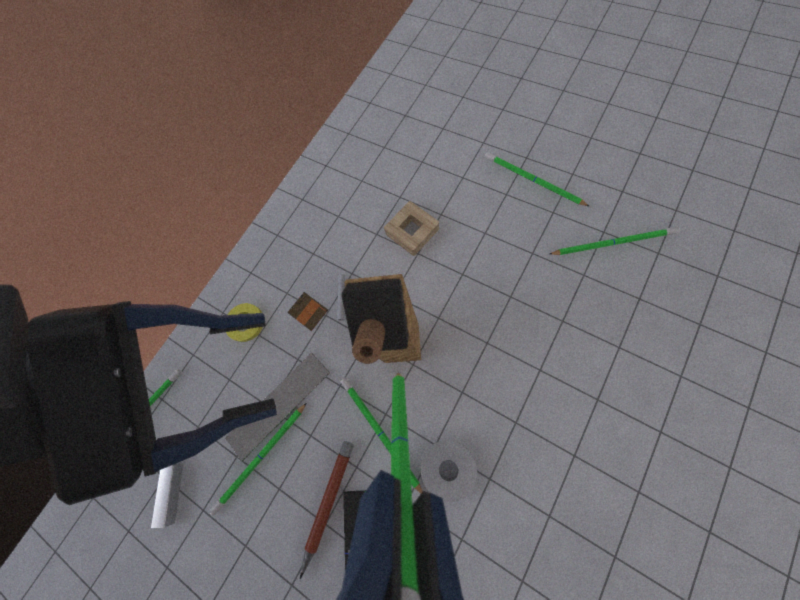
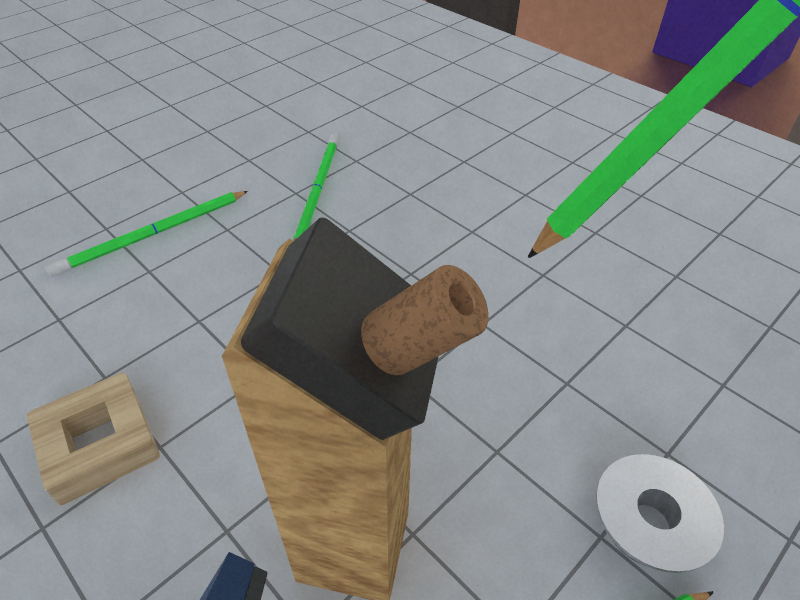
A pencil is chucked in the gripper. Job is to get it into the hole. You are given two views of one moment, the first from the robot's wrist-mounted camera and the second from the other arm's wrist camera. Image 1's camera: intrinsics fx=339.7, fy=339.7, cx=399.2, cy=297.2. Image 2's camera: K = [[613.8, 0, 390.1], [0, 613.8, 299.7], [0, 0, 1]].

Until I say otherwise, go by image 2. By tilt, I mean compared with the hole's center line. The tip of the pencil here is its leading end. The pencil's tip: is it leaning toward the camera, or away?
away
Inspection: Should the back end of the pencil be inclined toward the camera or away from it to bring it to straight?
The back end should be inclined 2° away from the camera.
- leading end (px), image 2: (528, 257)
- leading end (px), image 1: (398, 372)
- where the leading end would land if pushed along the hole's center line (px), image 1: (399, 364)
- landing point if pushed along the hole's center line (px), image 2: (503, 272)
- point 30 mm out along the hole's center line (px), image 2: (571, 235)
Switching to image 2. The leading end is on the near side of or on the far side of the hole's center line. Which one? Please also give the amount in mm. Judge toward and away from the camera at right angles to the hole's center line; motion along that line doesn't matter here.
far side, 22 mm
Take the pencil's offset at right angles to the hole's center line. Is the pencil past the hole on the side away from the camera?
Yes
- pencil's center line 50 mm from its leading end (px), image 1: (399, 418)
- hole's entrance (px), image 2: (462, 299)
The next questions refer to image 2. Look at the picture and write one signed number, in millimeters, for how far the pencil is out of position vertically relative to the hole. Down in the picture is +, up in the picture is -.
-1 mm
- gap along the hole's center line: 8 mm
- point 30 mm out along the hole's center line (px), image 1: (358, 382)
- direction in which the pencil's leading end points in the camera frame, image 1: [-0.01, -0.19, 0.98]
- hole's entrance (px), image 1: (366, 351)
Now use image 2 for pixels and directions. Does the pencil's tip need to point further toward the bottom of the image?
No
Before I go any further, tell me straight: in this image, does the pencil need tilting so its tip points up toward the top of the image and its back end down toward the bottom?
Yes
